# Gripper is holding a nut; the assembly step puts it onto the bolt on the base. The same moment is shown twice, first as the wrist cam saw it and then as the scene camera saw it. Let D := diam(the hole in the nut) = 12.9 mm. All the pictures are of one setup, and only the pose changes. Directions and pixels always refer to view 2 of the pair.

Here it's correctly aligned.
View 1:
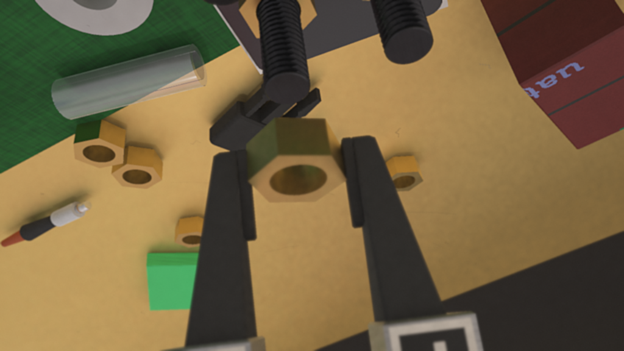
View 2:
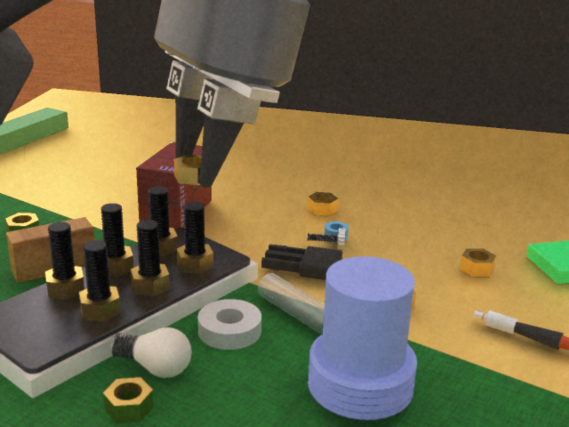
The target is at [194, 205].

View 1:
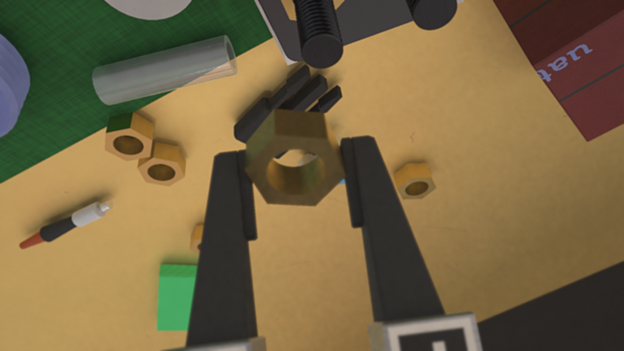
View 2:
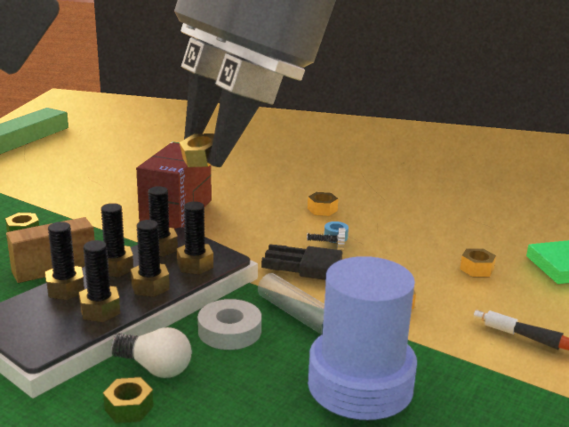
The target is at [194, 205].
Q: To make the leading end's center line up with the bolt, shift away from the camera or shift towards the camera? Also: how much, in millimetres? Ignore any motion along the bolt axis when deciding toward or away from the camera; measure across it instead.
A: away, 9.1 mm

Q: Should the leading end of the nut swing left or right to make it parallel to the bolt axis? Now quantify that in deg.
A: left, 10 degrees

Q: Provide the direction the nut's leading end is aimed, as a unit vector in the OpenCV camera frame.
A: [0.12, 0.84, 0.52]

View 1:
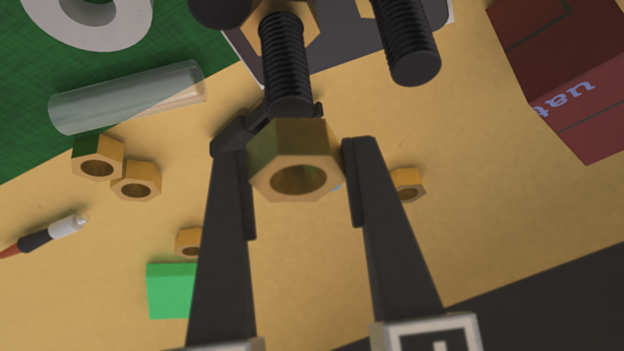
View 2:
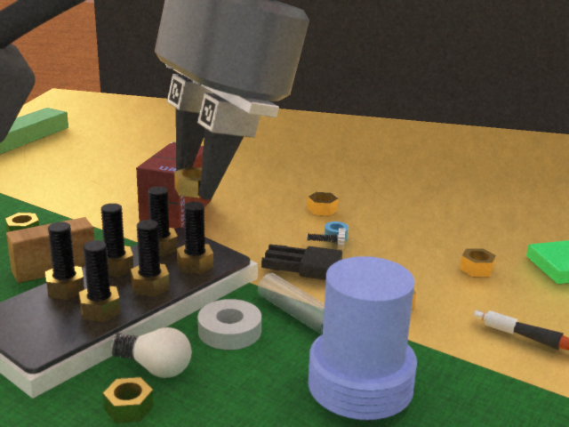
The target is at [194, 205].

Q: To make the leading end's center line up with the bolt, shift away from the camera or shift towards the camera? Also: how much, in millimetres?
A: 0.0 mm

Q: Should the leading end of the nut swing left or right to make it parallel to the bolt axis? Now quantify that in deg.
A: 0 degrees

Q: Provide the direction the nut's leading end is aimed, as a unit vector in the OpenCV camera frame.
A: [-0.03, 0.91, 0.42]

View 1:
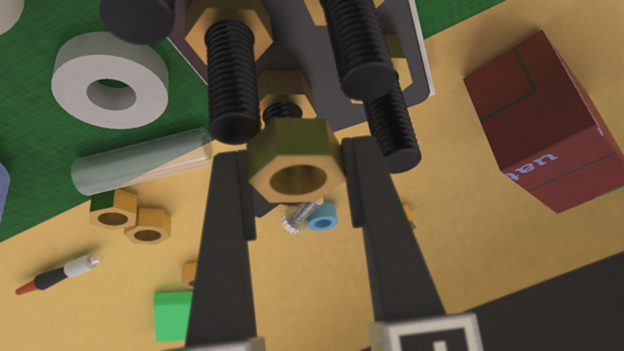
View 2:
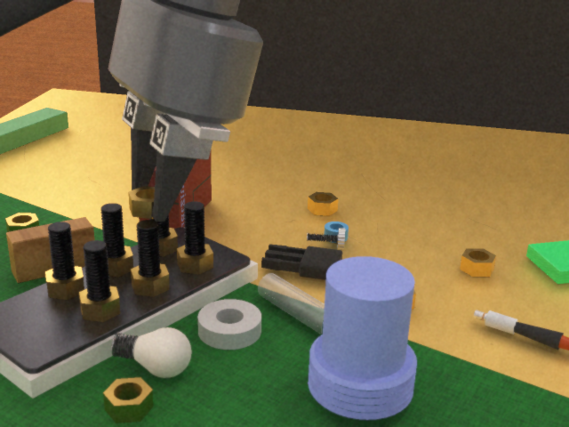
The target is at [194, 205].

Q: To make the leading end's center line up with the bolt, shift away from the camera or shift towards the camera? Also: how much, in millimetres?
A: away, 8.4 mm

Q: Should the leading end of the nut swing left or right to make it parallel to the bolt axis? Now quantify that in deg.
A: right, 1 degree

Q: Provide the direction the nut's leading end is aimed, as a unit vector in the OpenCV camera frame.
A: [-0.04, 0.90, 0.44]

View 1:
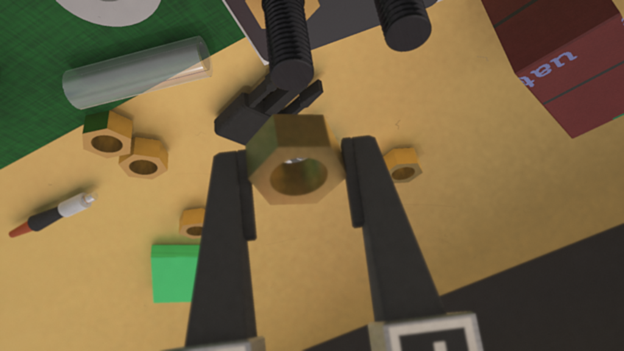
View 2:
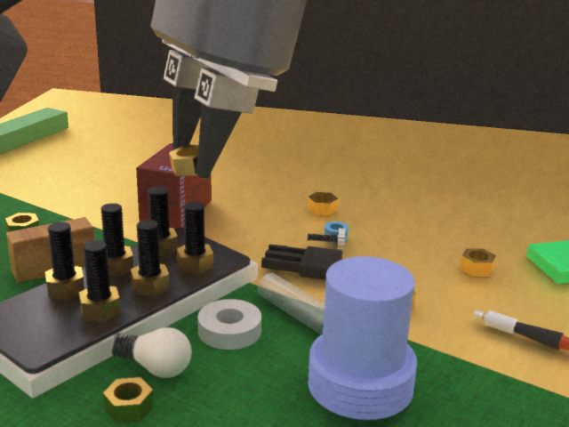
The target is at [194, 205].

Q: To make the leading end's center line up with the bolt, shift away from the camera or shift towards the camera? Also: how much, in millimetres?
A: away, 2.6 mm

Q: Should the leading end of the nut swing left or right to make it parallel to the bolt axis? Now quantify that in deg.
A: left, 8 degrees

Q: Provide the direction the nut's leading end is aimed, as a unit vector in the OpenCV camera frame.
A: [0.11, 0.89, 0.44]
